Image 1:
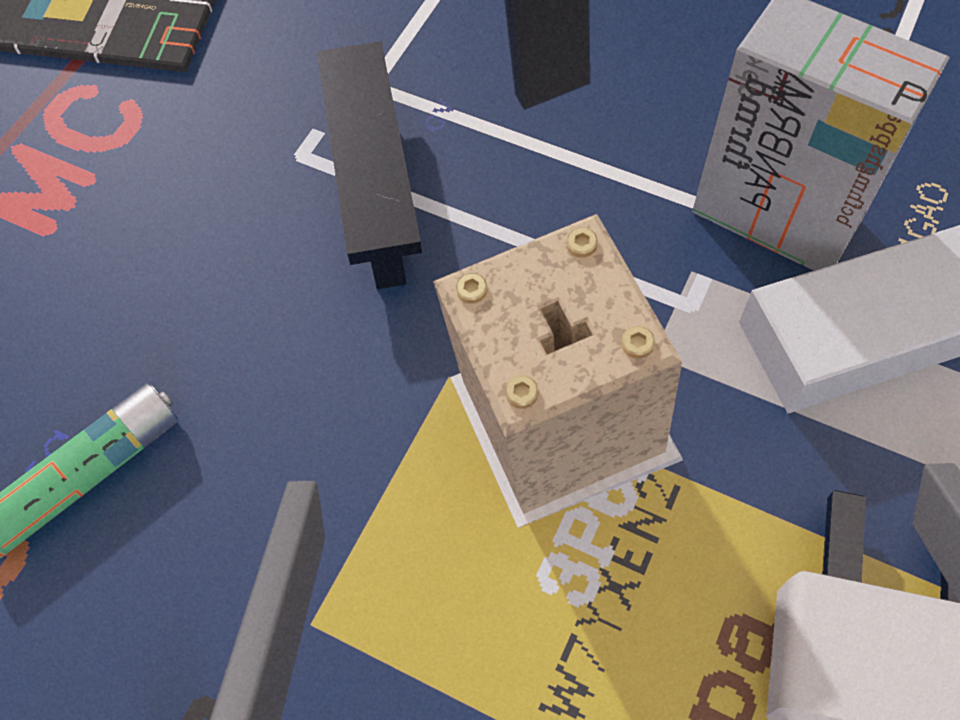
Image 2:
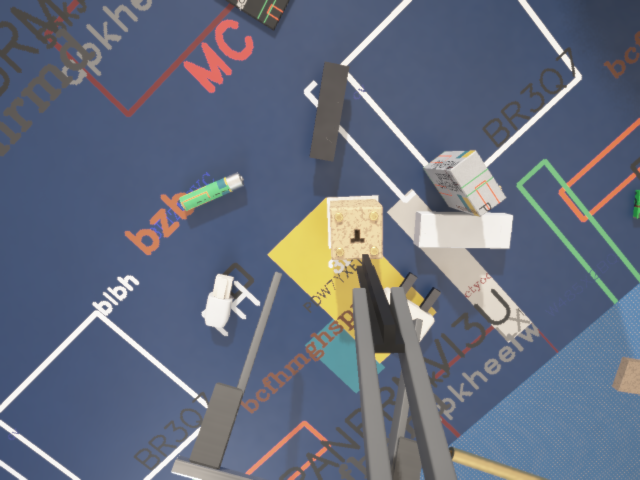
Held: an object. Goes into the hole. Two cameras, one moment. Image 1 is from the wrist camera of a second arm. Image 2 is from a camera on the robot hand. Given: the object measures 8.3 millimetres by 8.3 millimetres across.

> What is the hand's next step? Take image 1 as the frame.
It's lined up and straight, so guide it straight in.
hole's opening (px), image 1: (559, 323)
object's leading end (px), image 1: (542, 72)
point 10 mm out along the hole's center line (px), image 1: (557, 294)
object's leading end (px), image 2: (365, 262)
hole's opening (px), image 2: (357, 236)
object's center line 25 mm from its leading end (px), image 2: (369, 277)
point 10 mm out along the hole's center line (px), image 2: (358, 239)
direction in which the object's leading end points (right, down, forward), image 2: [0.03, -0.19, 0.98]
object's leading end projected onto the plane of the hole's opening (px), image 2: (357, 236)
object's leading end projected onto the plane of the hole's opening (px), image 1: (560, 323)
